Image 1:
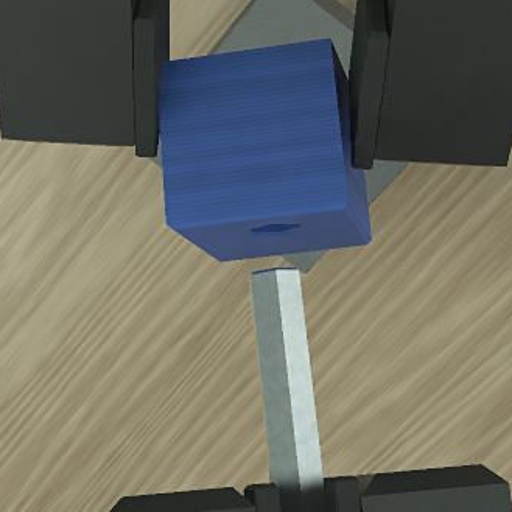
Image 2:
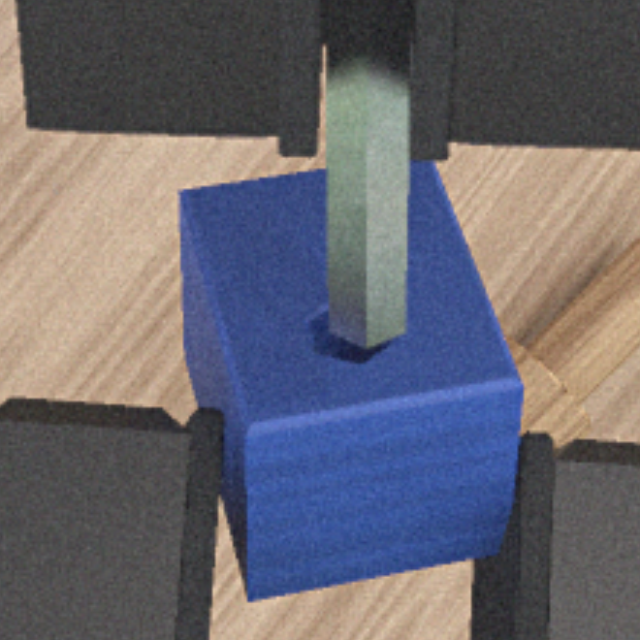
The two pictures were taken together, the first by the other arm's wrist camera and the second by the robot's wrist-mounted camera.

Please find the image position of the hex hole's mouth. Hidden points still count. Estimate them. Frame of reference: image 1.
x=275, y=229
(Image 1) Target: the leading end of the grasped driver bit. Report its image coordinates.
x=273, y=271
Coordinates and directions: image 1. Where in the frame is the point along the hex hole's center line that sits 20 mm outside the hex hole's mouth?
x=292, y=423
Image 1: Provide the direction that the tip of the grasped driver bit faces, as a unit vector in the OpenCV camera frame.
[-0.11, -0.95, 0.30]
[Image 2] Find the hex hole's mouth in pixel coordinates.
x=351, y=329
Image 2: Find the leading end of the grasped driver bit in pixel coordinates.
x=367, y=319
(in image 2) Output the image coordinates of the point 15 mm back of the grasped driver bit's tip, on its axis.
x=368, y=149
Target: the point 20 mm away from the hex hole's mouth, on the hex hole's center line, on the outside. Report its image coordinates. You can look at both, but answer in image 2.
x=357, y=106
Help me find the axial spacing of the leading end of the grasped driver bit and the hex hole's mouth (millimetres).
5.0 mm
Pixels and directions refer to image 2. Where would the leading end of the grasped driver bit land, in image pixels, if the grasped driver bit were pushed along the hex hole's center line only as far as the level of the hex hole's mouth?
x=365, y=372
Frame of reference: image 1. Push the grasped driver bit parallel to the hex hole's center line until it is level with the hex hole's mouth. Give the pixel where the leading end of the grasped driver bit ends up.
x=268, y=223
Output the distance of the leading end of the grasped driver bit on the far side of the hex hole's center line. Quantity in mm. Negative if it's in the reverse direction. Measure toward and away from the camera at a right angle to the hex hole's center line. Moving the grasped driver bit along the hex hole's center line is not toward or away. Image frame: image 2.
-3.9
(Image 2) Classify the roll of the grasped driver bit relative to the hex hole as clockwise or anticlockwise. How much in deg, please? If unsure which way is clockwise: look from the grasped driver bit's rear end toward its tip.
clockwise, 15°
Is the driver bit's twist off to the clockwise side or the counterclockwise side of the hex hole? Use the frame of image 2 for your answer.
clockwise
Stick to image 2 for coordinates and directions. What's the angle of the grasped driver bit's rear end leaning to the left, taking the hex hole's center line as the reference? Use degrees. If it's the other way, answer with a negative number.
1
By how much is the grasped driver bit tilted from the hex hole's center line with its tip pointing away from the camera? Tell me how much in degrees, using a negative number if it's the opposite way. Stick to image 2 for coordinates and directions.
0
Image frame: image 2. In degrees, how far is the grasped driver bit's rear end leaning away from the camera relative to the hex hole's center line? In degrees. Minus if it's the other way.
0
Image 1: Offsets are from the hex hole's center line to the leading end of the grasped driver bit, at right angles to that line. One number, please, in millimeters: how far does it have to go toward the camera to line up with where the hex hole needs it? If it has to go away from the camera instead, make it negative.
-4.0 mm
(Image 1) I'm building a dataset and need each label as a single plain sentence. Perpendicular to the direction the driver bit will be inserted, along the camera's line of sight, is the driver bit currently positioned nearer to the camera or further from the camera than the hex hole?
It is positioned nearer to the camera.
